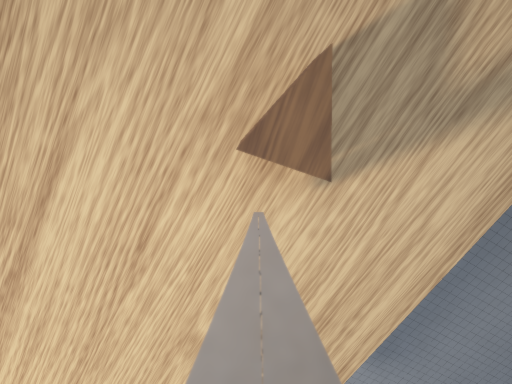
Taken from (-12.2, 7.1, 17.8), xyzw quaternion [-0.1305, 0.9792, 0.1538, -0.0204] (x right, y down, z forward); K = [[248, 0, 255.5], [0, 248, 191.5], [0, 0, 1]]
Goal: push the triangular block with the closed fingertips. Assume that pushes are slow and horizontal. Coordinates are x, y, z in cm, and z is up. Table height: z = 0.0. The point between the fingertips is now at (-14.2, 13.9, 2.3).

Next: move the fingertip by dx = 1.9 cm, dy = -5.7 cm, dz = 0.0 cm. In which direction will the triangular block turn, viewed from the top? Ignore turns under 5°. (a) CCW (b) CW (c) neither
b
